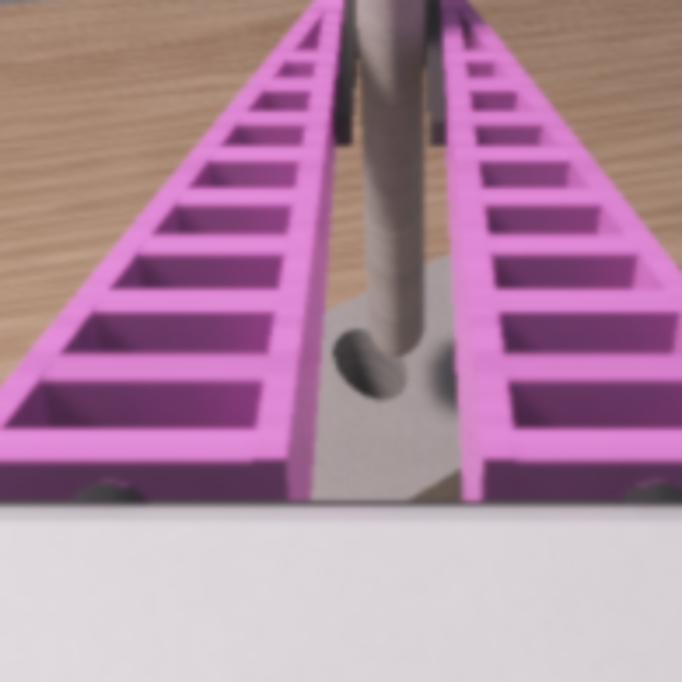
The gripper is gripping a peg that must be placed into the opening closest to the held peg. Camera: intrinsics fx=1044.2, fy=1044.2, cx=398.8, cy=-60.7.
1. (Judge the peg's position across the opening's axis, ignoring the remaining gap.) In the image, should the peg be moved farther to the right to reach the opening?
No

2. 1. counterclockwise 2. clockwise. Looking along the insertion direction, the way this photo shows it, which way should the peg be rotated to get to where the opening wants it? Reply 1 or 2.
1

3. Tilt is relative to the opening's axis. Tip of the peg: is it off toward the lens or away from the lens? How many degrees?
Away from the lens, 2°

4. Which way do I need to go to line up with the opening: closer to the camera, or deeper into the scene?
Deeper into the scene.
